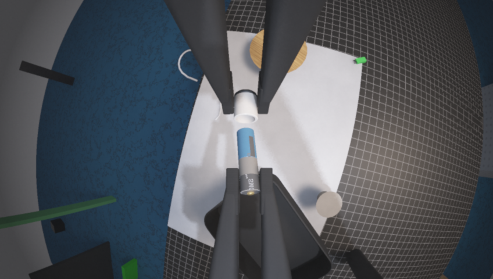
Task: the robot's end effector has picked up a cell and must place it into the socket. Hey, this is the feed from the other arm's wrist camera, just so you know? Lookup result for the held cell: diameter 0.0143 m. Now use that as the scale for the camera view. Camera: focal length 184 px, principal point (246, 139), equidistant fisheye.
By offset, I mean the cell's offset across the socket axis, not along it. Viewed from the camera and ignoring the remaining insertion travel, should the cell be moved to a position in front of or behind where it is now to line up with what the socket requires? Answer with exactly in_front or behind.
in_front
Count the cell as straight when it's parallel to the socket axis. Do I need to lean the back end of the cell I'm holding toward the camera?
No.
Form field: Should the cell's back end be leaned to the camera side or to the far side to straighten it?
The back end should be leaned 12° to the far side.
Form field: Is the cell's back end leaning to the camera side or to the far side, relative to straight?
The back end leans 12° to the camera side.
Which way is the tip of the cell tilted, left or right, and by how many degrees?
Left, 4 degrees
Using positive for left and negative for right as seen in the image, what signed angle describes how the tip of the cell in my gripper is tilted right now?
4°
